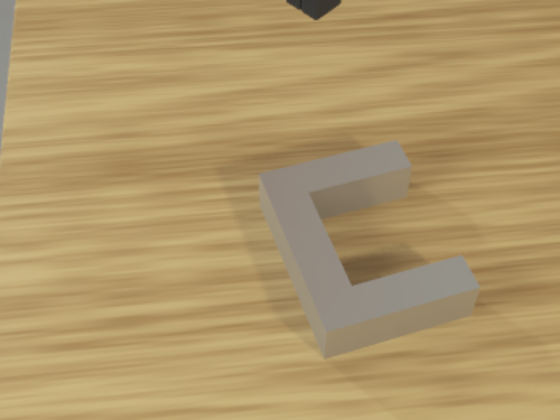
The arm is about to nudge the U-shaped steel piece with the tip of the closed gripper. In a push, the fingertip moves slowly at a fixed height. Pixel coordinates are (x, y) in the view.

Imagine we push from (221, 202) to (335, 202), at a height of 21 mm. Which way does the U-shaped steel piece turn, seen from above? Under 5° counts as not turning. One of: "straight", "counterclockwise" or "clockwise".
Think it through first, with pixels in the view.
In the view, it goes mostly right.
The center of mass is at (347, 247). Projected to the push's height, it's at (348, 238).
The push's line passes above the center of mass.
Pushing right, above the center of mass, turns it clockwise.
Answer: clockwise
